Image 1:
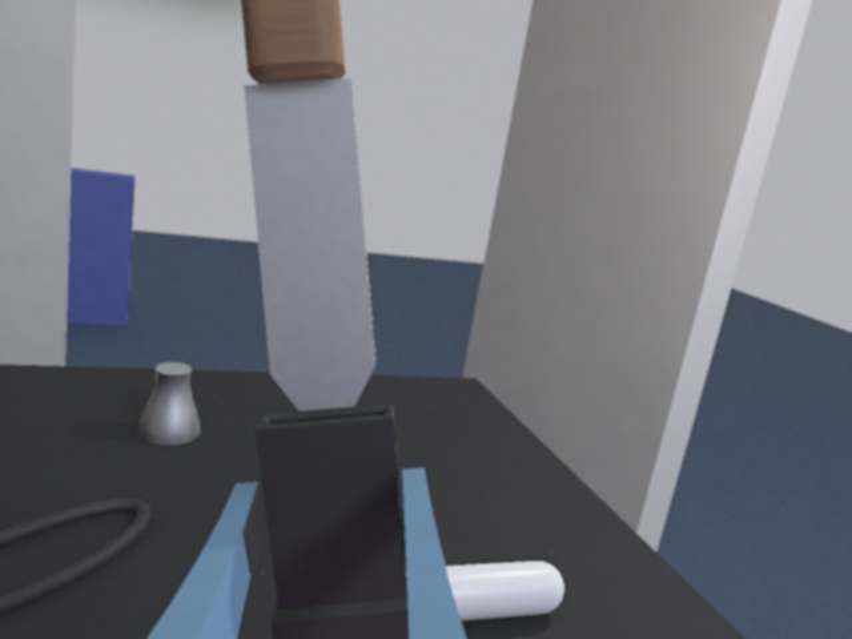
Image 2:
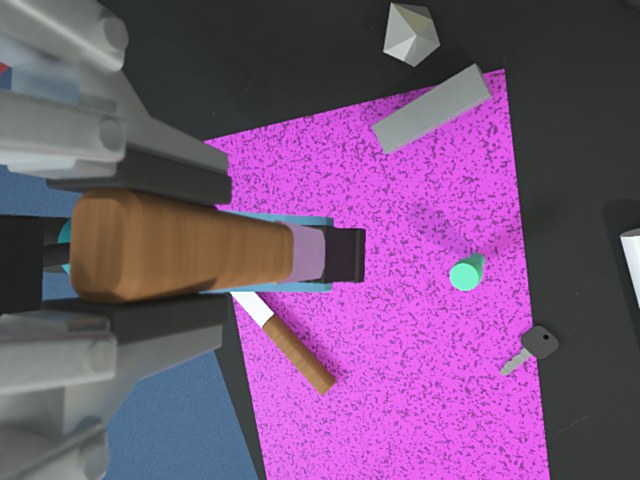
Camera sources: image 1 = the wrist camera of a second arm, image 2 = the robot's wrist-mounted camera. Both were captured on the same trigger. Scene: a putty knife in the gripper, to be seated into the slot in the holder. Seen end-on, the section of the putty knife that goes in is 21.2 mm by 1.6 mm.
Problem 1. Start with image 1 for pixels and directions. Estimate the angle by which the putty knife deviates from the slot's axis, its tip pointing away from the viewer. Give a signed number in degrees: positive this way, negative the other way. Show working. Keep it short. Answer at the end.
If it were straight, the putty knife would be seen about 70° from end-on
It's seen about 80° from end-on
Its tail end leans 80 - 70 = 10° away from the viewer, so its tip points toward the viewer
=> -10

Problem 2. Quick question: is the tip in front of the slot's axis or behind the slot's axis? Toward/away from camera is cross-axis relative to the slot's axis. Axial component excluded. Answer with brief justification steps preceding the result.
Image 1: tip at [326, 408], slot at [325, 415]
Image 2: tip at [323, 254], slot at [317, 254]
Let g be the gap along the axis, d the offset away from image 1's camera, and s the offset to the right in image 1
s ≈ 0.3 mm
In image 1 it looks 1.4 mm out along the axis: 0.94 g + 0.35 d = 1.4
In image 2 it looks -3.0 mm out along the axis: 0.43 g - 0.9 d - 0.1 s = -3.0
Solving: g = 0.2 mm, d = 3.4 mm
=> Behind

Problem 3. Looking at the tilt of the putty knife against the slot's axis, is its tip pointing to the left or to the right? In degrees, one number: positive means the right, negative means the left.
-1

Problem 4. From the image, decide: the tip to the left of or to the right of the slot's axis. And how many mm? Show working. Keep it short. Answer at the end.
Tip at [326, 408], slot at [325, 415]
Gap along the axis ≈ 0.3 mm
Pushed straight in, it lands at [327, 409]
Its miss has a component of 1.7 px to the right
Scale that way ≈ 5.02 px/mm
Offset = 1.7 / 5.02 = 0.3 mm
=> Right, 0.3 mm
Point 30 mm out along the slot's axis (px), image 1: [310, 266]
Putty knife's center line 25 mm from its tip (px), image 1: [316, 285]
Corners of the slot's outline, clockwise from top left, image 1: [269, 417], [383, 408], [383, 413], [266, 423]
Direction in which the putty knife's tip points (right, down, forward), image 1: [0.08, 1.00, 0.06]
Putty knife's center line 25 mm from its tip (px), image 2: [309, 253]
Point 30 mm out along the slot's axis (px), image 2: [286, 253]
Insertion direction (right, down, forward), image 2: [0.42, 0.04, 0.91]
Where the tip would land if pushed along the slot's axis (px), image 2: [324, 254]
